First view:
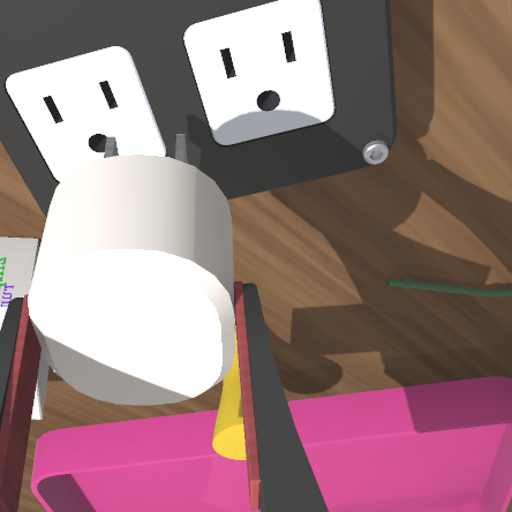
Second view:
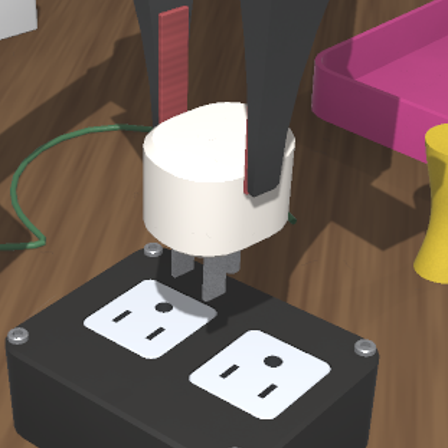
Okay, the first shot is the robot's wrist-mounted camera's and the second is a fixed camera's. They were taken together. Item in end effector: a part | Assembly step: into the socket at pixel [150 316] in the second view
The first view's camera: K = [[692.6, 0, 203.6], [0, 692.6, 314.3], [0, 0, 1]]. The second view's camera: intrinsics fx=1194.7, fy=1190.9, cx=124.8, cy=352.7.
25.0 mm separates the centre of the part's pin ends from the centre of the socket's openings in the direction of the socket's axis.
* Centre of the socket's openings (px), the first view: (263, 77)
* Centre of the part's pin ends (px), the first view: (151, 170)
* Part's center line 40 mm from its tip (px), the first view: (135, 332)
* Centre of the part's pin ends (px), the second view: (213, 277)
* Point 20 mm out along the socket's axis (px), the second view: (149, 258)
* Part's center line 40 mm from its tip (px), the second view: (219, 144)
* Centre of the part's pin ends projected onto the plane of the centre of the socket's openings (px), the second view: (211, 353)
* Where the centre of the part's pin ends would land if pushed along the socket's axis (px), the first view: (151, 97)
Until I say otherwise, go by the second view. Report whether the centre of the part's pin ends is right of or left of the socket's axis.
Right
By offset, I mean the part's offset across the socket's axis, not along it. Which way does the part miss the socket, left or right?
right
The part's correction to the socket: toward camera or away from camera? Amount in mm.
Away from camera, 16.9 mm.
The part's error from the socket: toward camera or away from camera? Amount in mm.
Toward camera, 16.9 mm.
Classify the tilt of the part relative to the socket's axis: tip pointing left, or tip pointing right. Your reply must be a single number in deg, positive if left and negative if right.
0.9
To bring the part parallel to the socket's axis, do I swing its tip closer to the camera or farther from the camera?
Closer
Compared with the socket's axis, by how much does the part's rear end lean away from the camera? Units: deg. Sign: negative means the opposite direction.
-3.0
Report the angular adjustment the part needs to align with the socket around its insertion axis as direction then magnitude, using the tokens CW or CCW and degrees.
CCW 11.6
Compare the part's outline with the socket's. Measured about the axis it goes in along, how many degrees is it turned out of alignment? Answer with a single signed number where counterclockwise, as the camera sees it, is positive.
-11.6 degrees
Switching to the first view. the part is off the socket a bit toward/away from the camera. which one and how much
away, 2.3 mm
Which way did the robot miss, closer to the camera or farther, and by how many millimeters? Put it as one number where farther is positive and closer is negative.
+2.3 mm
